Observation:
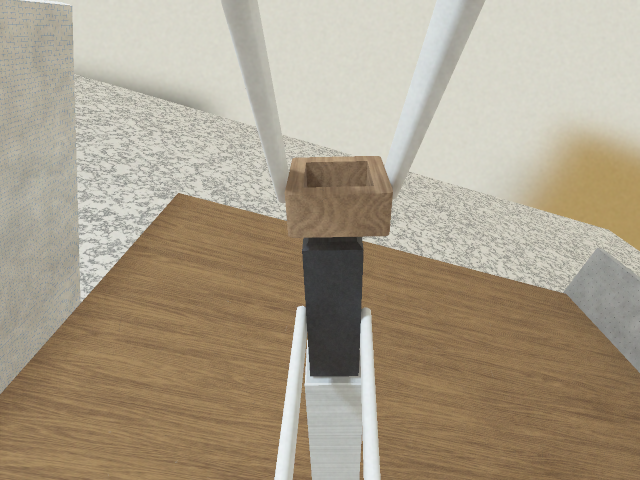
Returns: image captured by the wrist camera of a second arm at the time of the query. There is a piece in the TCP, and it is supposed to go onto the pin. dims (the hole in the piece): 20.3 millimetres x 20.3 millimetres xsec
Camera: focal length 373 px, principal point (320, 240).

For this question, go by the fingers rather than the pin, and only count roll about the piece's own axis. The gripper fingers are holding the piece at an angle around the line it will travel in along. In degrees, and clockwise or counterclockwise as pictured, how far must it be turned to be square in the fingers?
2 degrees, counterclockwise

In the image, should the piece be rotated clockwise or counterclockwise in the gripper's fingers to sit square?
counterclockwise

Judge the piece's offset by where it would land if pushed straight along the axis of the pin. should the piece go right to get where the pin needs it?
no

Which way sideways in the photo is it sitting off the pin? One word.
right

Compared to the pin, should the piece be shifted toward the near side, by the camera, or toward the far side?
Toward the far side, 2 mm.
